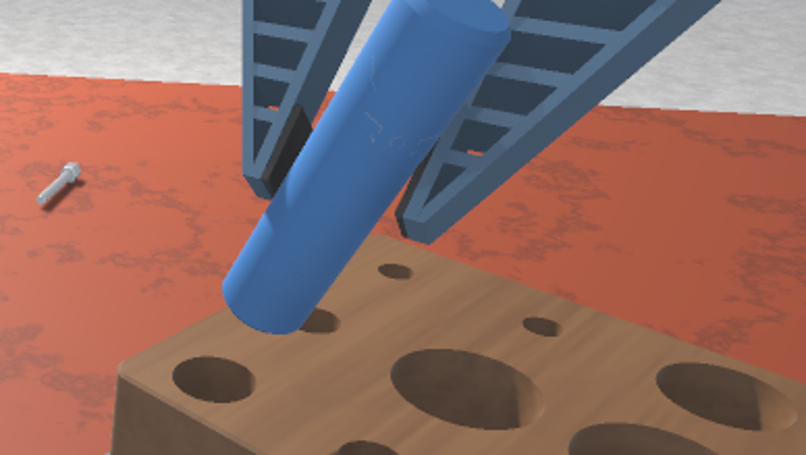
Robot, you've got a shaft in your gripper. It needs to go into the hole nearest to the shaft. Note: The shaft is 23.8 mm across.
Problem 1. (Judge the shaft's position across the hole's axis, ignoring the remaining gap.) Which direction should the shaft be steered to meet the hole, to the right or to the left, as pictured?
It should be steered to the left.

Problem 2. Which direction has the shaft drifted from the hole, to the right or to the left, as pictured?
It has drifted to the right.

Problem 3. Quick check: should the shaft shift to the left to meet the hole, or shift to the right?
It should shift to the left.

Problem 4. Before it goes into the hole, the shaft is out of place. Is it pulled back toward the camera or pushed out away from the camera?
Pulled back

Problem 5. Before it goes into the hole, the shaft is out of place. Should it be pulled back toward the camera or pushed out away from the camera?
Pushed out

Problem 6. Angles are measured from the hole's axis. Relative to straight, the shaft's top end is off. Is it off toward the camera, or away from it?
toward

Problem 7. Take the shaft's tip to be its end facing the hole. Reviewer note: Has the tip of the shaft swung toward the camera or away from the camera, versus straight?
The tip has swung 10.3° away from the camera.

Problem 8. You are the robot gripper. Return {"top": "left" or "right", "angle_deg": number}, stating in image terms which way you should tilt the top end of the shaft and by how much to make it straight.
{"top": "left", "angle_deg": 18.1}

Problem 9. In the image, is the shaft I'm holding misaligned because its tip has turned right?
No

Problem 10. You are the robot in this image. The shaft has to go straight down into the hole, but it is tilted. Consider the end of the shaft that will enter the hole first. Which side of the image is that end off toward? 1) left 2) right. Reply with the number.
1
